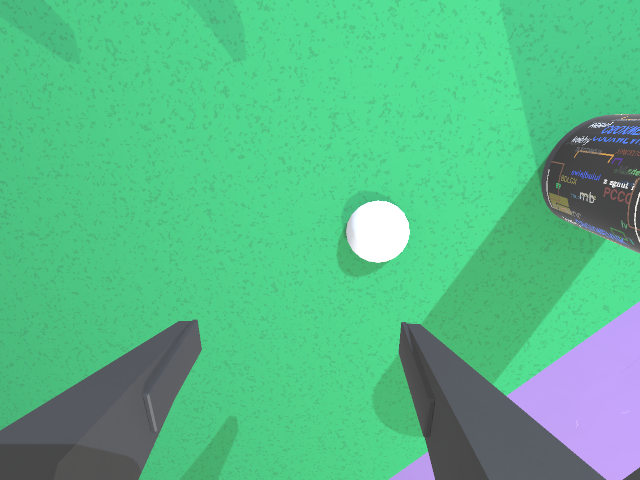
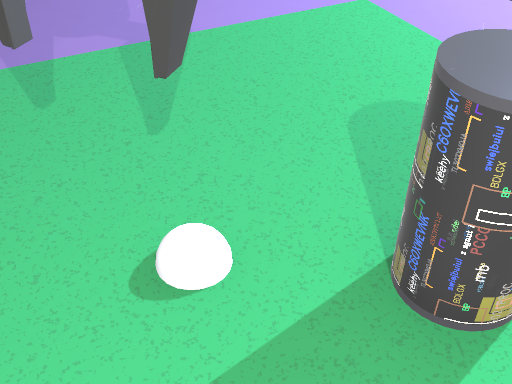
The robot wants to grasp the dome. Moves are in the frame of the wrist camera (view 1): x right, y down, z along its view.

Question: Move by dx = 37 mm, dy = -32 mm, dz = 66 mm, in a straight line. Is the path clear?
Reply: Yes.

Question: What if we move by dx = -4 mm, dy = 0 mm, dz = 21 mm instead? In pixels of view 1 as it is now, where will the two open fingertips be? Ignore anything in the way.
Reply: [209, 320] and [378, 322]

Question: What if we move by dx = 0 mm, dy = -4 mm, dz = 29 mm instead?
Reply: [224, 307] and [383, 309]

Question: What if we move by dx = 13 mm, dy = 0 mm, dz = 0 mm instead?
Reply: [236, 334] and [436, 337]

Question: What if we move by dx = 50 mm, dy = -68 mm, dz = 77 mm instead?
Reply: [332, 180] and [454, 180]

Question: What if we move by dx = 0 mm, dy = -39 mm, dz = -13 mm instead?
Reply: [185, 222] and [409, 223]

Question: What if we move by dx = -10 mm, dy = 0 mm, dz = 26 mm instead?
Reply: [198, 317] and [361, 319]
